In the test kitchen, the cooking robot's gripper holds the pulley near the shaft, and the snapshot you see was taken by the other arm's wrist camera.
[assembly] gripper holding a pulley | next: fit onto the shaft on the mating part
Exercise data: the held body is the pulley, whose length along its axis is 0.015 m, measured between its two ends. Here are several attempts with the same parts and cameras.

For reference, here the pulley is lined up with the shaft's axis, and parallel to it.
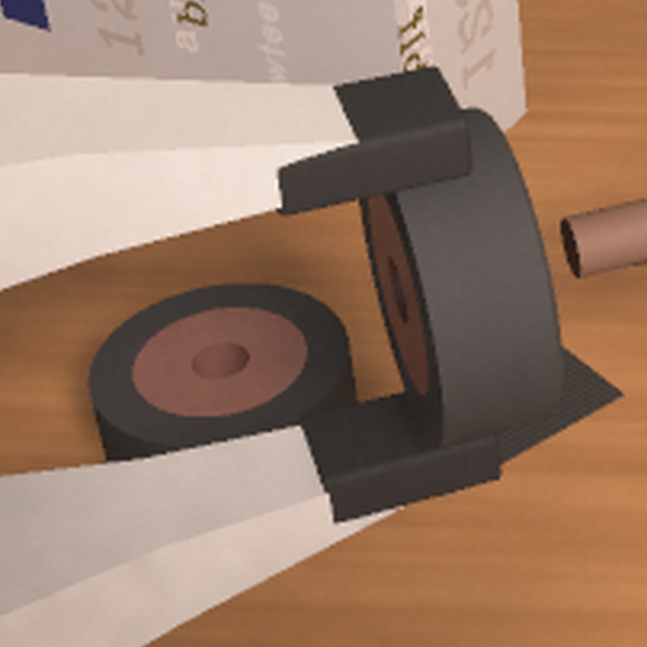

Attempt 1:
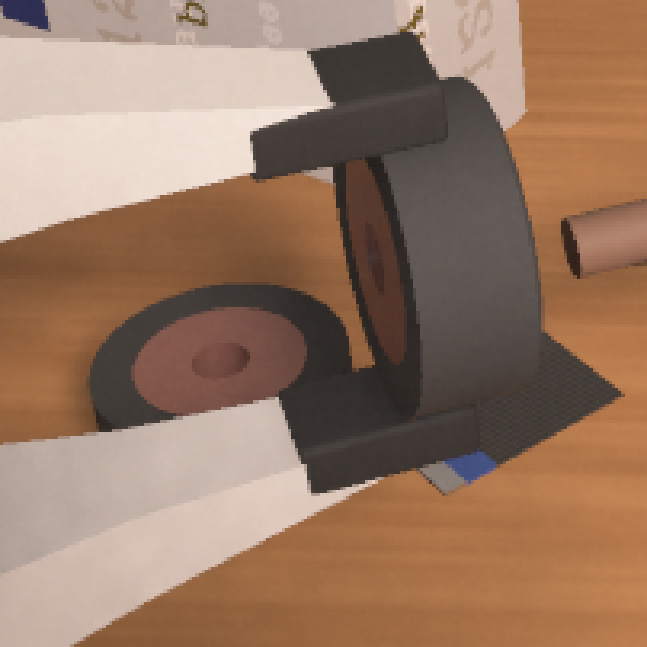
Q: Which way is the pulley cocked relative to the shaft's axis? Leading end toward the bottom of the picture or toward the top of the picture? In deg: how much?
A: 2 deg down
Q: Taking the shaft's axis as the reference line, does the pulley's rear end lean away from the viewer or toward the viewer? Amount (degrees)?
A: 3 deg toward
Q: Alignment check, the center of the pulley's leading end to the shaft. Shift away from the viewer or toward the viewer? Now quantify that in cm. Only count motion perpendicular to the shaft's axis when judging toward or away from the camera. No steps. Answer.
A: 0.1 cm away
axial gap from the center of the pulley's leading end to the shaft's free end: 1.0 cm
